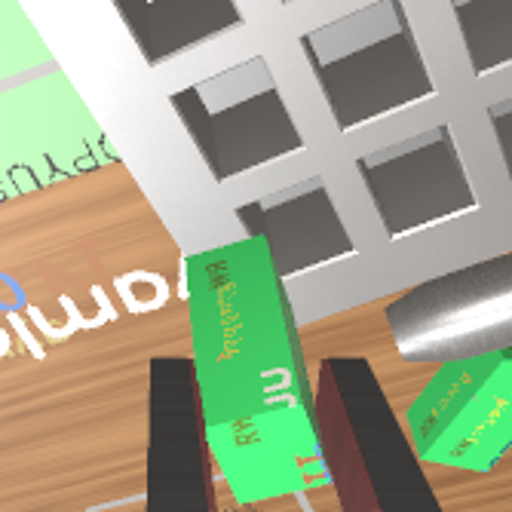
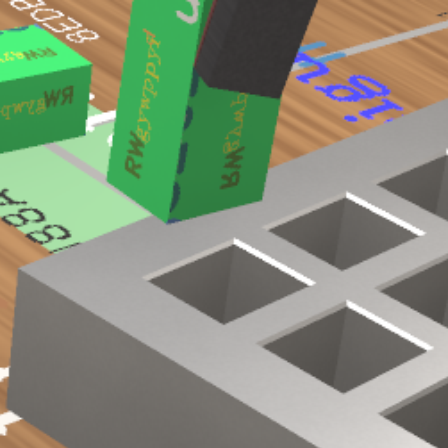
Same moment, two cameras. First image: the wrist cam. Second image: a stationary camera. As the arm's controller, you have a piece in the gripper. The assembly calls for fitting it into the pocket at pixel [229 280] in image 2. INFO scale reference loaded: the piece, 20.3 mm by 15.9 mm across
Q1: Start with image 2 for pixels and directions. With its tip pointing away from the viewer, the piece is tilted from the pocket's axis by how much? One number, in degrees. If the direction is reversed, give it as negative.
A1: -1
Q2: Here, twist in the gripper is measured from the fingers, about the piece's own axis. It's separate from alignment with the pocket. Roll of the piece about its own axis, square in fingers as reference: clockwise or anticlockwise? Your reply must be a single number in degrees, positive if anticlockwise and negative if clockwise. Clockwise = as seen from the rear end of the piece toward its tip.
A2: 21
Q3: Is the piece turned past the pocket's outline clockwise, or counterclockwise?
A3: clockwise
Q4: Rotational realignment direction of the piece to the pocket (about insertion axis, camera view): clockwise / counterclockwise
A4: counterclockwise
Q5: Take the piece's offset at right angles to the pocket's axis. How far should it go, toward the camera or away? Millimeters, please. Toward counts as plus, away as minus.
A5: +9.5 mm
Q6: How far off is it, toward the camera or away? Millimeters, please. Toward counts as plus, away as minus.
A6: -9.5 mm
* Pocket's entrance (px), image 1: [297, 231]
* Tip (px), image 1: [239, 283]
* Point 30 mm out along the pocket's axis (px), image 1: [324, 341]
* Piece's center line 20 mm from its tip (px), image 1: [252, 357]
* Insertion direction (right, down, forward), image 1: [0.00, -0.62, 0.78]
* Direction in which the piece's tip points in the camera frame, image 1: [0.00, -0.59, 0.81]
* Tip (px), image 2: [184, 190]
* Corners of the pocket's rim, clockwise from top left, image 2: [146, 277], [234, 240], [310, 282], [223, 321]
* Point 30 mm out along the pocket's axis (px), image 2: [253, 113]
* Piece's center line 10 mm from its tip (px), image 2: [193, 135]
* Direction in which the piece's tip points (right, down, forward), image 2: [-0.16, 0.83, 0.54]
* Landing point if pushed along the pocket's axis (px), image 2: [177, 244]
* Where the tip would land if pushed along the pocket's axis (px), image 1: [234, 249]
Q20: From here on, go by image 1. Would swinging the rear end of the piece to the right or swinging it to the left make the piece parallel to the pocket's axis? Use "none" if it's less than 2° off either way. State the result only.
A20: none
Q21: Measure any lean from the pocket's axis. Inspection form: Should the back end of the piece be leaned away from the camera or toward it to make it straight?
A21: The back end should be leaned 2° away from the camera.
